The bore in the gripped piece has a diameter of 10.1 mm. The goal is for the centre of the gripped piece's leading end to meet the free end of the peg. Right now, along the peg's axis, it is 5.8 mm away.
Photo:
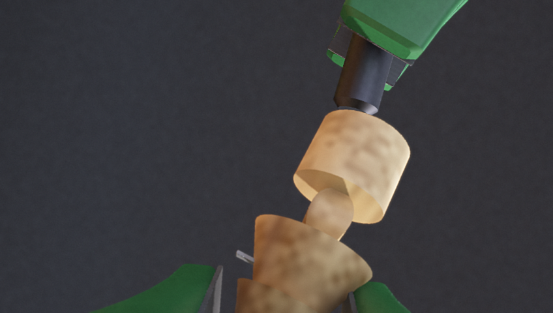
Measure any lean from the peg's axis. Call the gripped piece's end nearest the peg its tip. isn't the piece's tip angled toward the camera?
no
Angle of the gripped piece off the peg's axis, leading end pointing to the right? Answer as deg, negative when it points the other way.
+9
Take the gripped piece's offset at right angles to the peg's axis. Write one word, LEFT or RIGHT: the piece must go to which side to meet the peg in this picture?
LEFT
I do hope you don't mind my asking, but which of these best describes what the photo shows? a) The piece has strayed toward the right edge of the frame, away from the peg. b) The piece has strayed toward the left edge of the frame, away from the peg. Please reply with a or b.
a
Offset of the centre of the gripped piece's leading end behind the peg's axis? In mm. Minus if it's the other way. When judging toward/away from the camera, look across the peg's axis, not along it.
-4.8
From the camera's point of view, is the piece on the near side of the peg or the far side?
The near side.
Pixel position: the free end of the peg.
[353, 111]
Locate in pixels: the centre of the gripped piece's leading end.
[365, 138]
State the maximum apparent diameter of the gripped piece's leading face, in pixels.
93
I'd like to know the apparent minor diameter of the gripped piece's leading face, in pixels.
45
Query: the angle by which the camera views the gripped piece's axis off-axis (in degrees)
61
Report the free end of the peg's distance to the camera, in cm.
11.5 cm
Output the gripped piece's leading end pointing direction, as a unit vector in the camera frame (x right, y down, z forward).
[0.45, -0.80, 0.39]
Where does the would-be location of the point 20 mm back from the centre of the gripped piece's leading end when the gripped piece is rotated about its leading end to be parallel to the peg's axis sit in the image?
[338, 235]
